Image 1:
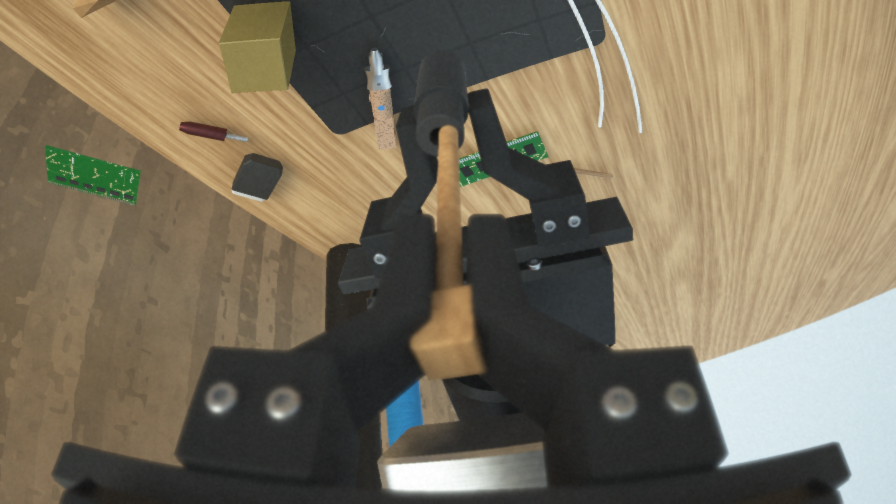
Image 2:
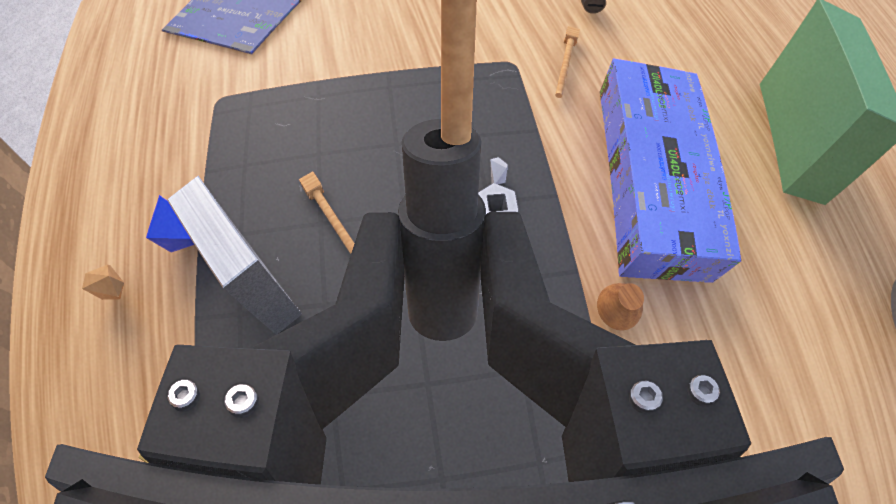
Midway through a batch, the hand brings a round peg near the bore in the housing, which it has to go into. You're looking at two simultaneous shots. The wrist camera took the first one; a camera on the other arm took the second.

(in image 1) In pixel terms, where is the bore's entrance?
(440, 136)

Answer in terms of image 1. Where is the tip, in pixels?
(448, 133)

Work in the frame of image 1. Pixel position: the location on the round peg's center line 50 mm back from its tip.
(449, 271)

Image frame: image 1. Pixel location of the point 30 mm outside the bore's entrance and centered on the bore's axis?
(437, 206)

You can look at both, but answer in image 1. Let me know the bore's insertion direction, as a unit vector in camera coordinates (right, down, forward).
[0.01, -0.66, 0.75]

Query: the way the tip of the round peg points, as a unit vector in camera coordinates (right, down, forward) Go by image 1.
[0.00, -0.66, 0.75]

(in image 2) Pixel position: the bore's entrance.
(441, 138)

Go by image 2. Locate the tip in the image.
(456, 136)

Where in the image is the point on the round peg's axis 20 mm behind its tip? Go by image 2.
(458, 17)

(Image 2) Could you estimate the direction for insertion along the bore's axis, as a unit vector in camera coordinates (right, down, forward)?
[0.00, 0.68, 0.73]

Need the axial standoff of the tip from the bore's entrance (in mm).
0 mm

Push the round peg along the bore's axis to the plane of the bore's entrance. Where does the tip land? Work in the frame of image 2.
(456, 137)

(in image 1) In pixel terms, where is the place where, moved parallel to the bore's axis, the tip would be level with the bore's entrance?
(448, 133)

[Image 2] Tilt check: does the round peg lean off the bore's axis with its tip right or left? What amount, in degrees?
0°

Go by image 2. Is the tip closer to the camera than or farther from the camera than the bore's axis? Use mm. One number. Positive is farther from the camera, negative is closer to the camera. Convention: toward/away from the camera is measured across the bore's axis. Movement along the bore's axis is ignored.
0

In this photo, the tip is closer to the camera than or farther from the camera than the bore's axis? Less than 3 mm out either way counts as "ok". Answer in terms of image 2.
ok

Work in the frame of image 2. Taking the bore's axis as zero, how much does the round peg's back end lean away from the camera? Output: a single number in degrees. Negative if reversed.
0

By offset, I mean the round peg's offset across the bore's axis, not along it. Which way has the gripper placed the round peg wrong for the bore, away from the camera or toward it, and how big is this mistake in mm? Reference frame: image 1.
Toward the camera, 1 mm.
